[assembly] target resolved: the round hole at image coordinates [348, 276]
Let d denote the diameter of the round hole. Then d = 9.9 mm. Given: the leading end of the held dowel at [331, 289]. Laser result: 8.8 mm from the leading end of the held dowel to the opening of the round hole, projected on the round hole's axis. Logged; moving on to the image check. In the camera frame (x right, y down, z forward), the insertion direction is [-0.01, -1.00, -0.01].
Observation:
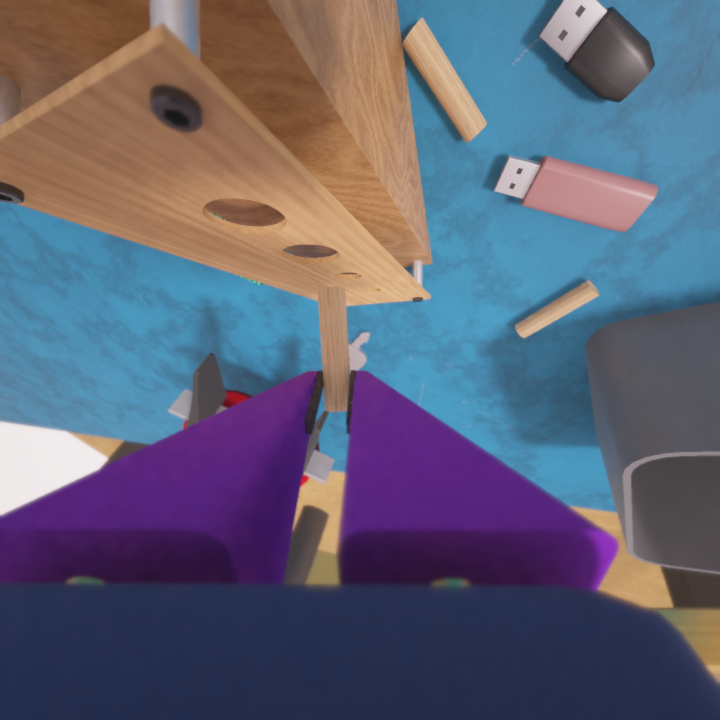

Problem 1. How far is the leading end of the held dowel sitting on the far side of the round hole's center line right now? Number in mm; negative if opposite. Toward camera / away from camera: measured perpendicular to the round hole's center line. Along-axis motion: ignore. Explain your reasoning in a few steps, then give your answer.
Tip at [331, 289], round hole at [348, 276]
Gap along the axis ≈ 8.8 mm
Pushed straight in, it lands at [331, 261]
Its miss has a component of 14.5 px nearer to the camera
Scale that way ≈ 0.85 px/mm
Offset = 14.5 / 0.85 = 17.1 mm
Answer: -17.1
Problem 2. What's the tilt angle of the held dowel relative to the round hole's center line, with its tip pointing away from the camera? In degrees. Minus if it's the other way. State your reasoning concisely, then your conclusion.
If it were straight, the held dowel would be seen about 78° from end-on
It's seen about 79° from end-on
Its back end leans 79 - 78 = 1° further from the camera, so its tip points nearer to the camera
Answer: -1
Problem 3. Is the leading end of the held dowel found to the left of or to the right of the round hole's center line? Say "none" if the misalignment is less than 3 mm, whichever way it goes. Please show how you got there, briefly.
Tip at [331, 289], round hole at [348, 276]
Gap along the axis ≈ 8.8 mm
Pushed straight in, it lands at [331, 261]
Its miss has a component of 17.1 px to the left
Scale that way ≈ 2.96 px/mm
Offset = 17.1 / 2.96 = 5.8 mm
Answer: Left
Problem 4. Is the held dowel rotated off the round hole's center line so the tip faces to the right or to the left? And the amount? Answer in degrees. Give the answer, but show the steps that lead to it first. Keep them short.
Tip at [331, 289]
30 mm back along its center line: [337, 385]
If it were straight, that would be at [332, 386]
The difference has a component of 5.0 px to the right
At about 3.21 px/mm, that's 5.0 / 3.21 = 1.6 mm
Its back end leans asin(1.6 / 30) = 3° that way, so its tip points to the left
Answer: Left, 3°
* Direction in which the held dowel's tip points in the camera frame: [-0.06, -1.00, -0.04]
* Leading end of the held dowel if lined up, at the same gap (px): [348, 300]
